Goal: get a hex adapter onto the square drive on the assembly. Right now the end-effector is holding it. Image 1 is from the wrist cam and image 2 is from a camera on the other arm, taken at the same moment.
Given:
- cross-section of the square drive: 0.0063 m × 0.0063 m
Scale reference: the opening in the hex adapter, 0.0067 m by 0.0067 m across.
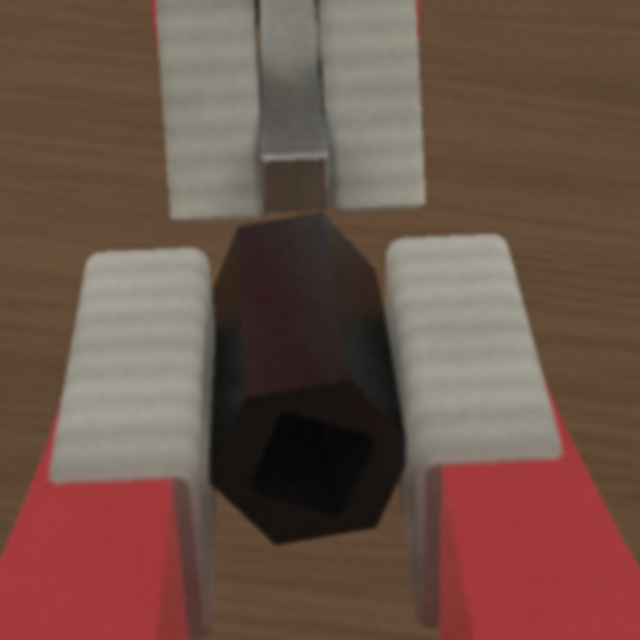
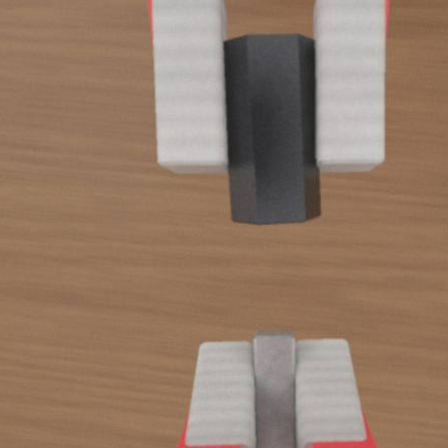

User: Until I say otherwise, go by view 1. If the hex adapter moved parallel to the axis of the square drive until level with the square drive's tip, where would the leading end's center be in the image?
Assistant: (287, 171)
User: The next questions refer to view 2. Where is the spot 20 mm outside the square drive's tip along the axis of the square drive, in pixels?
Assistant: (272, 204)
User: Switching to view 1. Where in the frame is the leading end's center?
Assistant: (292, 281)
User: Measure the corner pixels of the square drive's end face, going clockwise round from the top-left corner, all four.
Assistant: (260, 157), (329, 154), (331, 212), (263, 215)
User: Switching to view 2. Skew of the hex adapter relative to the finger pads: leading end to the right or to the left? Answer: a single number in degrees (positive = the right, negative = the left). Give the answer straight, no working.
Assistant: 2.0
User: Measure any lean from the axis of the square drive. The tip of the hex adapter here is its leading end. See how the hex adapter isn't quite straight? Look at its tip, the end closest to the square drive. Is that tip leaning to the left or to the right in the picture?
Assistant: Right
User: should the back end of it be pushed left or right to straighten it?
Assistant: right
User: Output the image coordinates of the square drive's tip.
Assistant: (274, 332)
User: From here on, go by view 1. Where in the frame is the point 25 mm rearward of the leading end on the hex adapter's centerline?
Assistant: (311, 460)
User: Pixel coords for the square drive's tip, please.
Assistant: (296, 185)
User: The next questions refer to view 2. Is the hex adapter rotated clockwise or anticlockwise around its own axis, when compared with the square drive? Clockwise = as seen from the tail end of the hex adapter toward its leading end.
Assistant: clockwise
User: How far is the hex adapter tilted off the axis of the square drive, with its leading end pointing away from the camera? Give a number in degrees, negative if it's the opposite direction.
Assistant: 7.0
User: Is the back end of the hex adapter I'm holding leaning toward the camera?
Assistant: Yes.
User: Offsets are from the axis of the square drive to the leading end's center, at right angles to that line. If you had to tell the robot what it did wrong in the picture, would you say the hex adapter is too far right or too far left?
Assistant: I'd say it's too far right.
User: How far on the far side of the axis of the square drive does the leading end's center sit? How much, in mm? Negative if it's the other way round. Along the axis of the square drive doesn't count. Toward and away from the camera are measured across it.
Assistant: -2
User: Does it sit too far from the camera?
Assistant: No.
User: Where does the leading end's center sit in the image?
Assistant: (276, 219)
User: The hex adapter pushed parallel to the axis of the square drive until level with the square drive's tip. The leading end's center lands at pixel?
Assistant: (278, 334)
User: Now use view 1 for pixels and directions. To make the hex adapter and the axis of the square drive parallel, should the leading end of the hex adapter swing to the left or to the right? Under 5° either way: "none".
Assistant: none
